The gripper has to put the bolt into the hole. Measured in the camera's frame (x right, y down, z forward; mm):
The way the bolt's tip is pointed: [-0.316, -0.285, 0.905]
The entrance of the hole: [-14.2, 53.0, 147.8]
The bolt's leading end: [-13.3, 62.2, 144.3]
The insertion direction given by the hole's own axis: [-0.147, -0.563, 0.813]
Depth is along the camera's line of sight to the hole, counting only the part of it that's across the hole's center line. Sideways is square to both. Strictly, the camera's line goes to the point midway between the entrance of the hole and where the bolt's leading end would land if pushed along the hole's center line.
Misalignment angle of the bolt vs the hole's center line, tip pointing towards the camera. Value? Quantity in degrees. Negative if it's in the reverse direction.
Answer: -17
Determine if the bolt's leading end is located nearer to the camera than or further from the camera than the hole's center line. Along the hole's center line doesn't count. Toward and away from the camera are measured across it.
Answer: Further
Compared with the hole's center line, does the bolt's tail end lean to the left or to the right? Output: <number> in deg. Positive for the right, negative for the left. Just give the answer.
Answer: 10
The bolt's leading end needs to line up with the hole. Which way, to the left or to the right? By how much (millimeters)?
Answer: 0.3 mm right
